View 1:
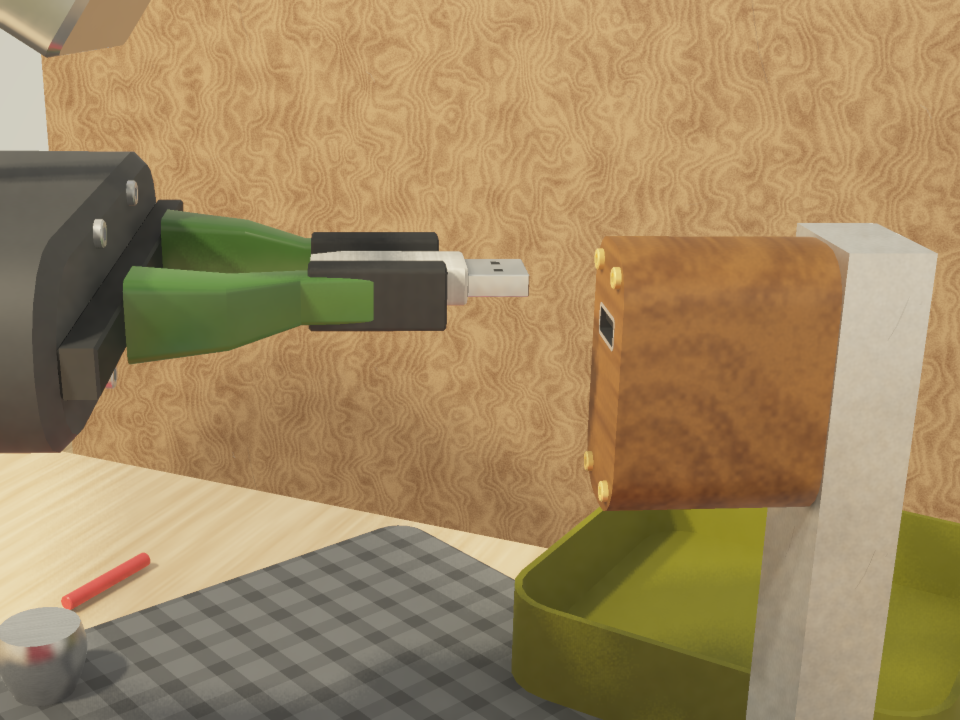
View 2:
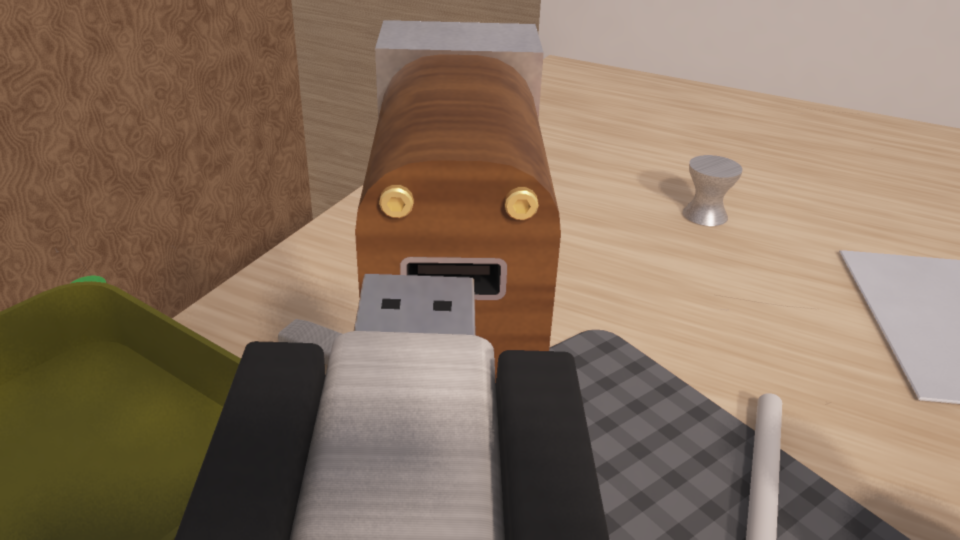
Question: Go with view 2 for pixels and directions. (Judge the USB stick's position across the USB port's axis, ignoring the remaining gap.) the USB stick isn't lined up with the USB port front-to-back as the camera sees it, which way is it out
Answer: forward, toward the camera
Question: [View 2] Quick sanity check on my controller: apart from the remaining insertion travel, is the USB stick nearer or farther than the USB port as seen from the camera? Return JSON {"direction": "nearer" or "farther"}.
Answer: {"direction": "nearer"}
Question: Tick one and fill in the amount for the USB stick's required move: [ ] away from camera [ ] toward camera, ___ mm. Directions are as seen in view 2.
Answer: Away from camera, 8.7 mm
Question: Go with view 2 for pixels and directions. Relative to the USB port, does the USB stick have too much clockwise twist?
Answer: Yes.
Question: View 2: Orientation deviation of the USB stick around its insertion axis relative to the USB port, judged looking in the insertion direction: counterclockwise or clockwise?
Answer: clockwise
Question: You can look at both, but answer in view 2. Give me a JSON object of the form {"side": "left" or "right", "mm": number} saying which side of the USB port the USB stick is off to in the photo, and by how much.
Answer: {"side": "left", "mm": 4.2}
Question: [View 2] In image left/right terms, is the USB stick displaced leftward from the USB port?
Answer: Yes
